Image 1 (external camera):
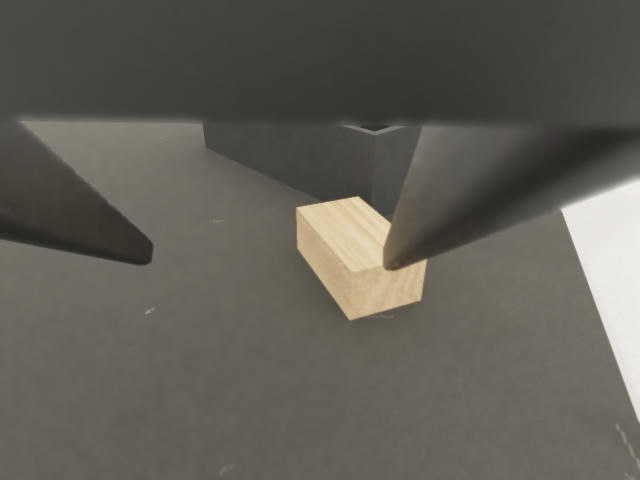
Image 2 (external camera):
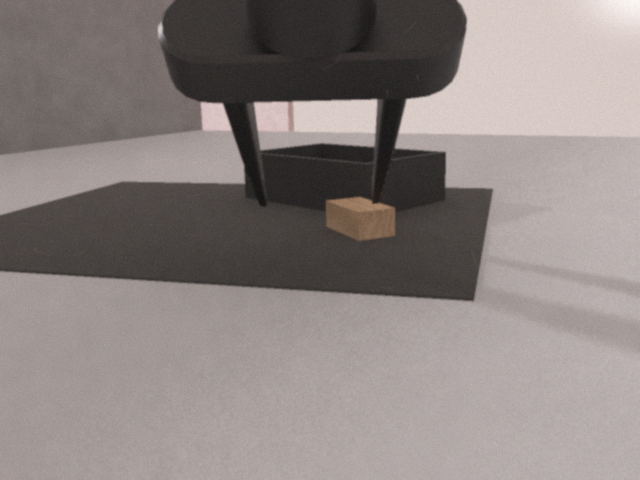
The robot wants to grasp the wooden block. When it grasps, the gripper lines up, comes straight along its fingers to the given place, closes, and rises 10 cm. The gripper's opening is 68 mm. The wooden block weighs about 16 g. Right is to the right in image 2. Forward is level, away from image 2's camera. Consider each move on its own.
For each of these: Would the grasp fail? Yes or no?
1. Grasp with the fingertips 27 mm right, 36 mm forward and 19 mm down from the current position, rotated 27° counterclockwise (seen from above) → No
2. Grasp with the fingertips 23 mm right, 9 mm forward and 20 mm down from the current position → Yes
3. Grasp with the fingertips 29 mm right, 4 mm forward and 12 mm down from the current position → Yes
